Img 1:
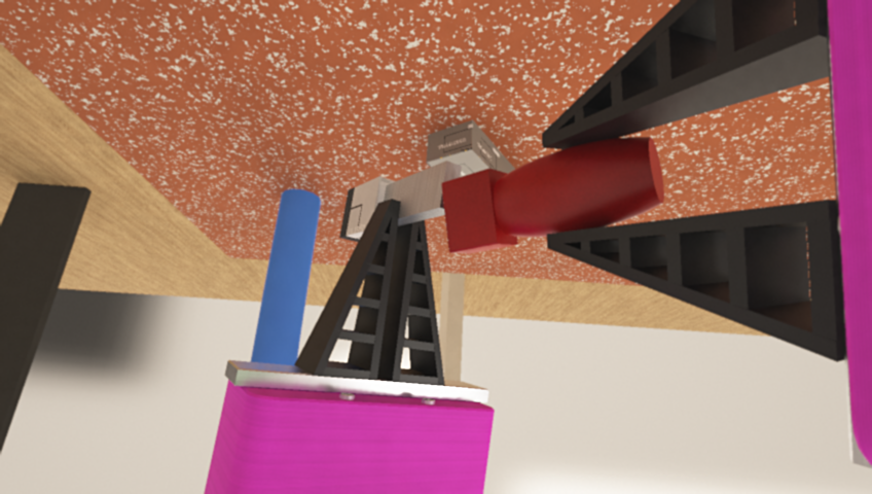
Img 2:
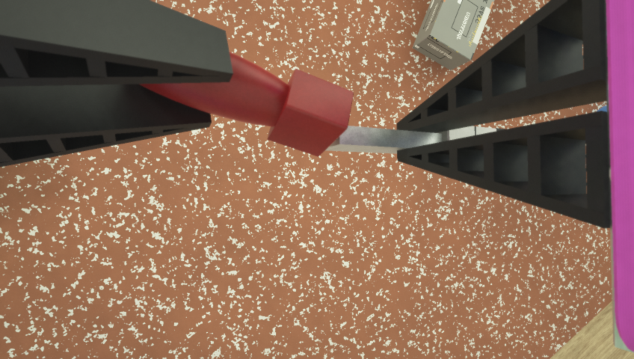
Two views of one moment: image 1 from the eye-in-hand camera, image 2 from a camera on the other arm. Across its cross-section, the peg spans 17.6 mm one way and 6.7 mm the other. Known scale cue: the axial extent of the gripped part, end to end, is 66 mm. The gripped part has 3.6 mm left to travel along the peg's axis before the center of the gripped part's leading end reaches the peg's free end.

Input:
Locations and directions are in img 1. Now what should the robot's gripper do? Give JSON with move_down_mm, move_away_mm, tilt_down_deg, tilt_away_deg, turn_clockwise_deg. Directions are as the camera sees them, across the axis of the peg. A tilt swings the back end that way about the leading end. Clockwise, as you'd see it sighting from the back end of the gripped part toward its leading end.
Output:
{"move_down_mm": -11.5, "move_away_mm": 4.0, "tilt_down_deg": 0, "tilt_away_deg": -20, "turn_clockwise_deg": 14}

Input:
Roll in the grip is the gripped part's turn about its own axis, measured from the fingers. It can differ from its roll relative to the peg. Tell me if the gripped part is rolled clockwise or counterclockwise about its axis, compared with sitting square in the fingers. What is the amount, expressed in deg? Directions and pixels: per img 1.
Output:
1° clockwise
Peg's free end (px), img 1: (450, 186)
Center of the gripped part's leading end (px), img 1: (456, 218)
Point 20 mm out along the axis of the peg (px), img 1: (486, 175)
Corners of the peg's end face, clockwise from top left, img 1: (446, 160), (461, 166), (455, 212), (439, 207)
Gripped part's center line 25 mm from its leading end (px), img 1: (519, 203)
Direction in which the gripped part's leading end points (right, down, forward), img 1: [-0.78, 0.15, 0.61]
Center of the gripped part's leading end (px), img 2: (334, 126)
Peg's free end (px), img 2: (327, 138)
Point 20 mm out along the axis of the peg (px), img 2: (275, 135)
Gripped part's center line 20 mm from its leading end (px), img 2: (277, 105)
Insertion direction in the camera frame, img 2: [0.90, -0.01, 0.44]
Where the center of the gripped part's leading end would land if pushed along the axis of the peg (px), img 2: (344, 127)
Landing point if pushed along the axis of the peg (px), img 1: (450, 220)

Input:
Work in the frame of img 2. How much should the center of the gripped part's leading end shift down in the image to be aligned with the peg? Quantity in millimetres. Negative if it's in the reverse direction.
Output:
4
